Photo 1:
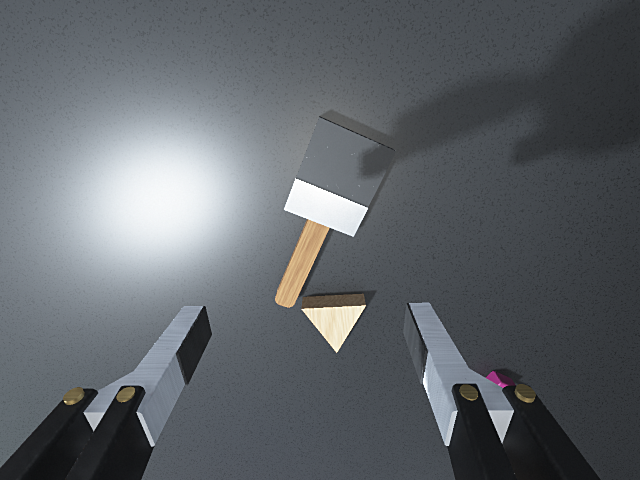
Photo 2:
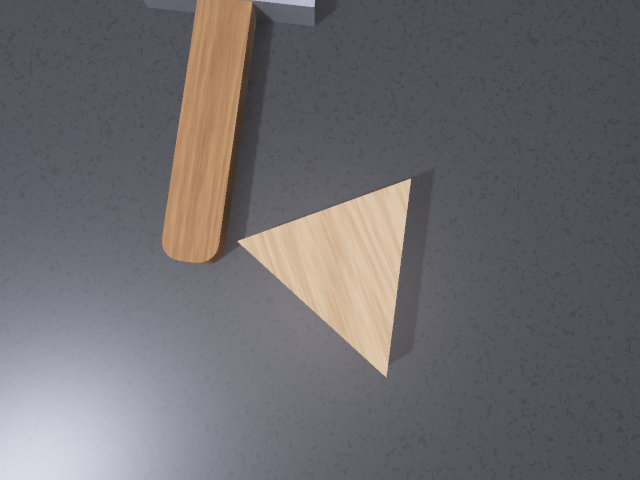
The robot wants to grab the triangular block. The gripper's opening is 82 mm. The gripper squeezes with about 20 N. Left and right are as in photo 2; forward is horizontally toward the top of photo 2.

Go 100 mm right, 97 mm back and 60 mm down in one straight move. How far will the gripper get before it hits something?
All the way
